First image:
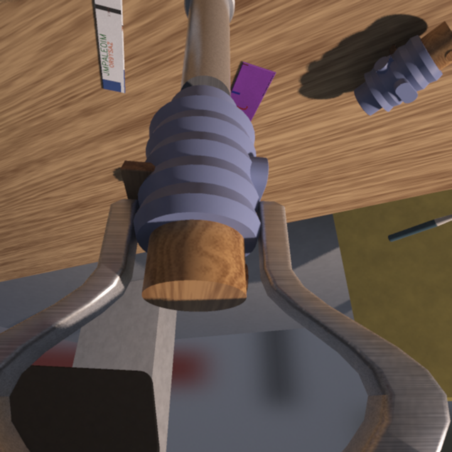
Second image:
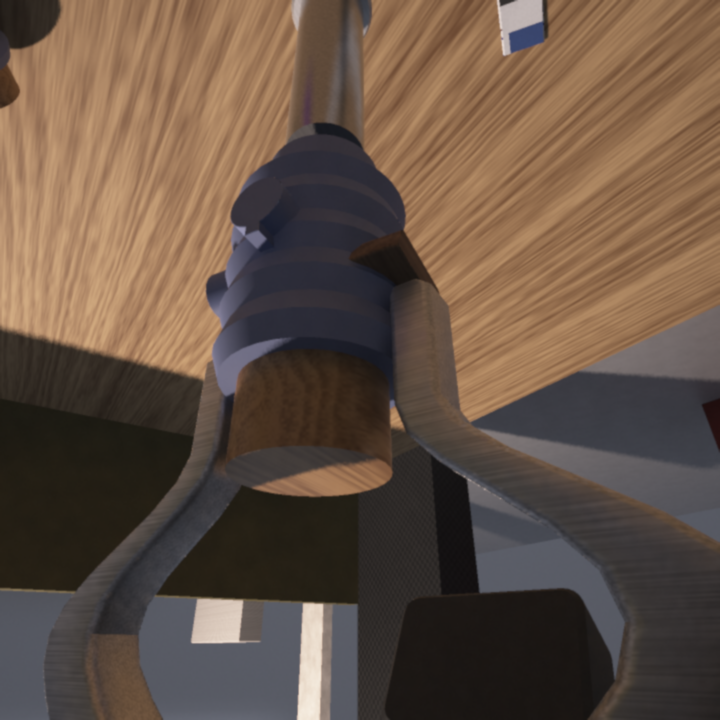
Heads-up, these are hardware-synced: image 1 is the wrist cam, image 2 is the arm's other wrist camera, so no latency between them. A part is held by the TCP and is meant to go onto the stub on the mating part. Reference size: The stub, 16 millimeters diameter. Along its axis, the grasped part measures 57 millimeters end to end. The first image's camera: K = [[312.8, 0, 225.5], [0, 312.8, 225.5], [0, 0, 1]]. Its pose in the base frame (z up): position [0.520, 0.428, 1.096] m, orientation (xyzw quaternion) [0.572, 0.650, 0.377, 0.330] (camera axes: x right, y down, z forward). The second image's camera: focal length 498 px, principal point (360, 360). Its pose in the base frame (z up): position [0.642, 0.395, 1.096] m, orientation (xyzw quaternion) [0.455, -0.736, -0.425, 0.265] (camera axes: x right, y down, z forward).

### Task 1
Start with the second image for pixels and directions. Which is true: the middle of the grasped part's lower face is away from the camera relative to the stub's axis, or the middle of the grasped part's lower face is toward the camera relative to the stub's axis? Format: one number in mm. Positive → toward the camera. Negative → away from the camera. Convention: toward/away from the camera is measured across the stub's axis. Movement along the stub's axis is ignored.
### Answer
0
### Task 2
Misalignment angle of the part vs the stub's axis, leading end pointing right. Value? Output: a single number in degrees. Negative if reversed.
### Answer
0
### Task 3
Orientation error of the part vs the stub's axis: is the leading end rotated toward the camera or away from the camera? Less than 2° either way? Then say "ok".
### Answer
ok
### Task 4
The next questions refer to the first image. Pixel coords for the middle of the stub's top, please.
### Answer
(205, 98)
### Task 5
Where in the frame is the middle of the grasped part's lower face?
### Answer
(203, 115)
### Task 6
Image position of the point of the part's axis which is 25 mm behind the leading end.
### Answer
(200, 180)
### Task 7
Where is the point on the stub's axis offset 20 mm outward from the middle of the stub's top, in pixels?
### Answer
(203, 145)
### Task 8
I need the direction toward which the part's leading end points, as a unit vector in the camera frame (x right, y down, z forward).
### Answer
[0.00, -0.87, 0.50]
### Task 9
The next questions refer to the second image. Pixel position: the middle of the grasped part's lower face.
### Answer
(323, 182)
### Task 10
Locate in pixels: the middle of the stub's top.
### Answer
(324, 159)
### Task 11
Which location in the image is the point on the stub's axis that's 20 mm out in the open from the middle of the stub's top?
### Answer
(321, 233)
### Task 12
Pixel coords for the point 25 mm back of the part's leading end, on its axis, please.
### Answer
(318, 286)
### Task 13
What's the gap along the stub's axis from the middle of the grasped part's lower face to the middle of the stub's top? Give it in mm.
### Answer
7 mm
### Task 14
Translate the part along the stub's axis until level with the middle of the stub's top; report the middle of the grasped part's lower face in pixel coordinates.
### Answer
(325, 157)
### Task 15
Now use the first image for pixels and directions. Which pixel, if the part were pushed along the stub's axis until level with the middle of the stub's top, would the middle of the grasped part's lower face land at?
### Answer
(204, 99)
